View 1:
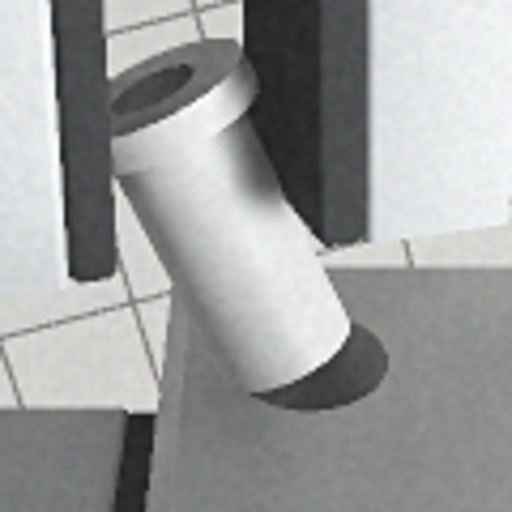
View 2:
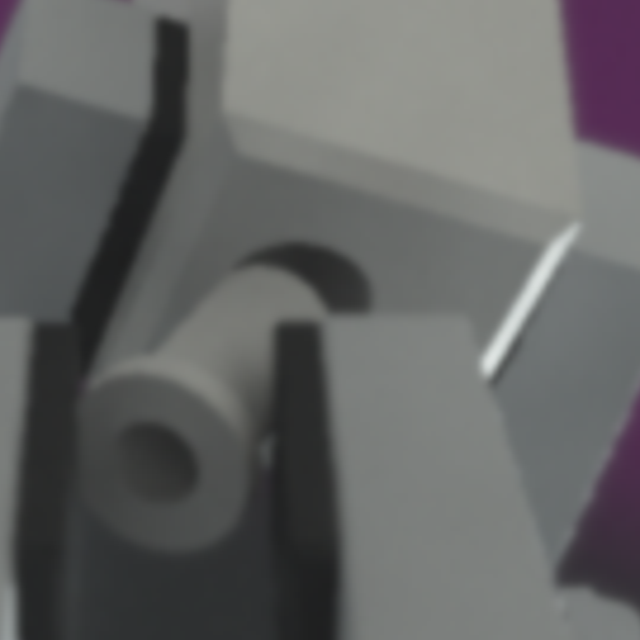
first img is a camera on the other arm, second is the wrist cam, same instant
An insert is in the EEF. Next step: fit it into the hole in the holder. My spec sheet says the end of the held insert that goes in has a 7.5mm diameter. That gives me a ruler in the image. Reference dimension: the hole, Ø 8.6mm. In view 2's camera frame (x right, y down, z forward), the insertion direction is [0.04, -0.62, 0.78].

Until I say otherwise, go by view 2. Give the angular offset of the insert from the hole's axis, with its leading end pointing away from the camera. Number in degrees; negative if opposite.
16

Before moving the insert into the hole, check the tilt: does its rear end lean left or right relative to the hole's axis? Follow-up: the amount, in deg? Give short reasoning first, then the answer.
Leading end at [269, 327]
10 mm back along its center line: [203, 405]
If it were straight, that would be at [264, 455]
The difference has a component of 61.9 px left
At about 18.76 px/mm, that's 61.9 / 18.76 = 3.3 mm
Its rear end leans asin(3.3 / 10) = 19° that way, so its leading end points right
=> 19° left

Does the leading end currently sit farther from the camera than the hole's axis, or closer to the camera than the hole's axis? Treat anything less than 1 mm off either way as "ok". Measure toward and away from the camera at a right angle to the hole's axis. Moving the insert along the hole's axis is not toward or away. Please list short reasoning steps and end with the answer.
View 2: leading end at [269, 327], hole at [297, 298]
View 1: leading end at [285, 350], hole at [310, 361]
Let g be the gap along the axis, d the offset away from view 2's camera, and s the offset to the right in view 2
s ≈ -1.6 mm
In view 2 it looks 1.6 mm out along the axis: 0.68 g + 0.74 d + 0.01 s = 1.6
In view 1 it looks 0.6 mm out along the axis: 0.79 g - 0.59 d + 0.19 s = 0.6
Solving: g = 1.6 mm, d = 0.7 mm
=> ok
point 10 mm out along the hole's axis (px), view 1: [308, 211]
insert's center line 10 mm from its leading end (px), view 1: [207, 196]
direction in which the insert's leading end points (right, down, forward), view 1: [0.40, 0.82, 0.41]
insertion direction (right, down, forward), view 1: [0.00, 0.81, 0.58]
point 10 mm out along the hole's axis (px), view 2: [294, 424]
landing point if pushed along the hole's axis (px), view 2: [269, 306]
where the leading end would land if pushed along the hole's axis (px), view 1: [286, 374]
